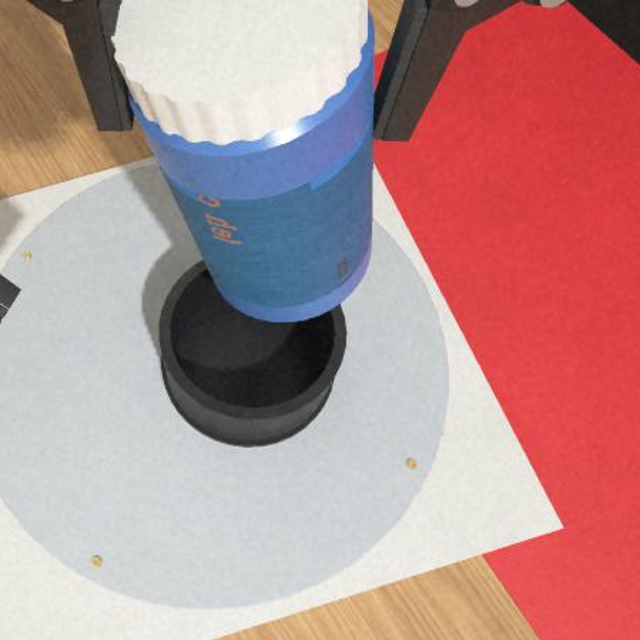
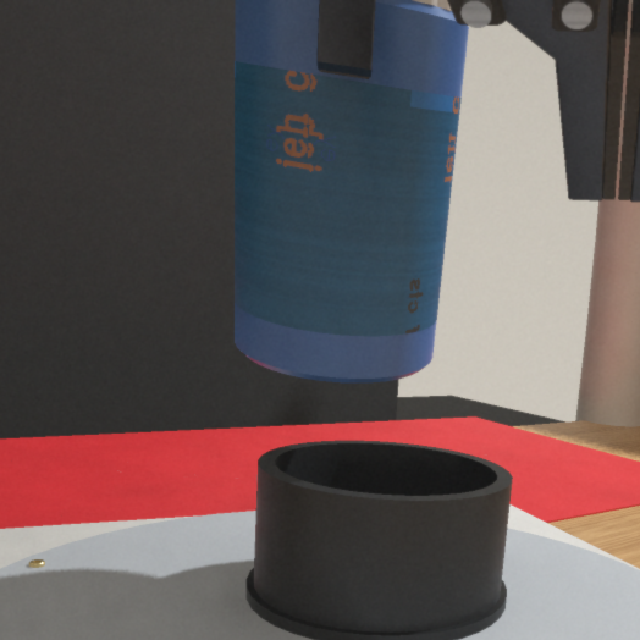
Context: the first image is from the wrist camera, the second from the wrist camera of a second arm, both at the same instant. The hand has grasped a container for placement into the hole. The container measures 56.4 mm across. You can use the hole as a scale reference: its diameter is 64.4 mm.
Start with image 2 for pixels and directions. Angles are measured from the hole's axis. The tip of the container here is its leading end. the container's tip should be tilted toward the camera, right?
yes

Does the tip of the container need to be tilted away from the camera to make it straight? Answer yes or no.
no

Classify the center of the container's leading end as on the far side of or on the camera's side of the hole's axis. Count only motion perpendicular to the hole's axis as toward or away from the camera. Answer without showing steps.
Far side

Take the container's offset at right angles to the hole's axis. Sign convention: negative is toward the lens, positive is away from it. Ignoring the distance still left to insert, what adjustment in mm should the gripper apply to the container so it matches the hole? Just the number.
-10
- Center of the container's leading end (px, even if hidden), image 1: (288, 252)
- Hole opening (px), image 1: (251, 328)
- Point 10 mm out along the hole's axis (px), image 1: (252, 318)
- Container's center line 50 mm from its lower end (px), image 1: (268, 162)
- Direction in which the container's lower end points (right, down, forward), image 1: [0.28, 0.38, 0.88]
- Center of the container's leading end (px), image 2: (336, 351)
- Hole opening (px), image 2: (388, 466)
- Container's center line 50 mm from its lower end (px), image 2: (346, 172)
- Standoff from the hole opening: 31 mm
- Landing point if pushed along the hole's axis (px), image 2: (330, 455)
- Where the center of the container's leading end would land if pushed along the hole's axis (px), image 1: (279, 291)
